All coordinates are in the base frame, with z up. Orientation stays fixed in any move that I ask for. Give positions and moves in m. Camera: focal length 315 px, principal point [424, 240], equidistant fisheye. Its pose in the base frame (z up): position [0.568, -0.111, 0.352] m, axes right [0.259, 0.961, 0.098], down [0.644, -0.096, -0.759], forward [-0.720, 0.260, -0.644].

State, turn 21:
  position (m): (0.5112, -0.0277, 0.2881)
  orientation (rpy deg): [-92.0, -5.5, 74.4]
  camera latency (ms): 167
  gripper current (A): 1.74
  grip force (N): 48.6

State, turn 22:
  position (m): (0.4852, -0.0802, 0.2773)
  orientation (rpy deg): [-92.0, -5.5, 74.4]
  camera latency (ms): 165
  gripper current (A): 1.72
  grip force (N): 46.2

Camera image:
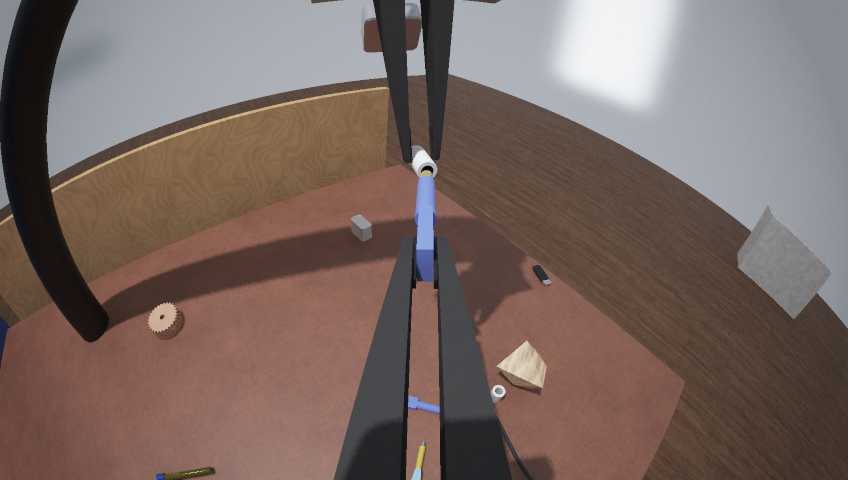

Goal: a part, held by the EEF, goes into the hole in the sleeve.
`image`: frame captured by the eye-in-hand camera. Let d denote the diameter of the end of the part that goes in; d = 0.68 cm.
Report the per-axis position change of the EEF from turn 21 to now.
(-0.0260, -0.0525, -0.0108)
